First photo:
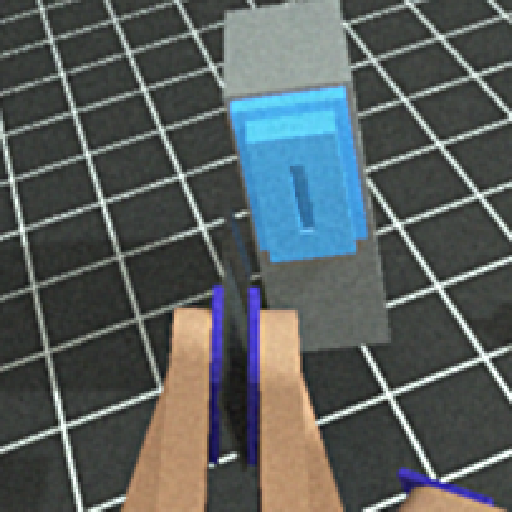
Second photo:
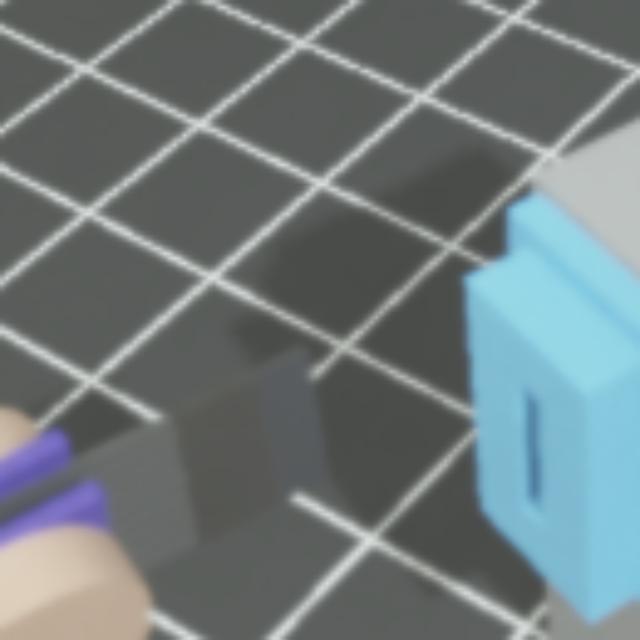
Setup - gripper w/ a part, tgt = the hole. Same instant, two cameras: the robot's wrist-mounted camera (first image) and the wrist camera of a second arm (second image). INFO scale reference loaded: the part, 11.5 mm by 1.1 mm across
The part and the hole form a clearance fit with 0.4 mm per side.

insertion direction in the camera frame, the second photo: [0.80, -0.42, 0.44]
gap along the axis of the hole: 11.1 mm
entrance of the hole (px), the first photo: [302, 199]
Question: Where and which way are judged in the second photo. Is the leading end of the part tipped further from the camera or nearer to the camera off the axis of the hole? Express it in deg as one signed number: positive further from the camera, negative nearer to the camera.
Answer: 1
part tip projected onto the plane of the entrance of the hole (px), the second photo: [451, 340]
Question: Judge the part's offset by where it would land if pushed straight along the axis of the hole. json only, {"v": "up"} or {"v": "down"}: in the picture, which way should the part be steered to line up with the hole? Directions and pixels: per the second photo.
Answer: {"v": "down"}
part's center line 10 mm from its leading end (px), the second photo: [184, 480]
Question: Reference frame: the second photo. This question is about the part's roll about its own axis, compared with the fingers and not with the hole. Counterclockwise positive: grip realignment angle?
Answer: -15°
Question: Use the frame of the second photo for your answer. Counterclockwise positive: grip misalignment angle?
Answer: +15°
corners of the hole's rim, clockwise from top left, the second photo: [518, 386], [535, 402], [540, 522], [524, 506]
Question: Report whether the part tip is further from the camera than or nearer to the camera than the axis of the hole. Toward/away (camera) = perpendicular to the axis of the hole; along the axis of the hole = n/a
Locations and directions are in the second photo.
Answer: further
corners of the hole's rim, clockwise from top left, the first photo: [290, 168], [302, 166], [314, 229], [302, 231]
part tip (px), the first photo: [237, 239]
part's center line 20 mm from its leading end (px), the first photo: [235, 351]
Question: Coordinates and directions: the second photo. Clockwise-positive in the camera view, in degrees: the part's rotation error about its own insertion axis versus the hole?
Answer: -4°
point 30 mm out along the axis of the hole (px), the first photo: [312, 362]
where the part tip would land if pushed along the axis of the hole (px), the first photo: [238, 185]
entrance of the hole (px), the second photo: [530, 456]
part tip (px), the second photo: [315, 413]
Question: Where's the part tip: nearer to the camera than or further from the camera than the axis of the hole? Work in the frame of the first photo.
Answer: nearer
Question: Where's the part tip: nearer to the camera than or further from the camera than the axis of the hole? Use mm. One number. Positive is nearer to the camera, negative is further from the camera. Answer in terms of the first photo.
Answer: 2.8
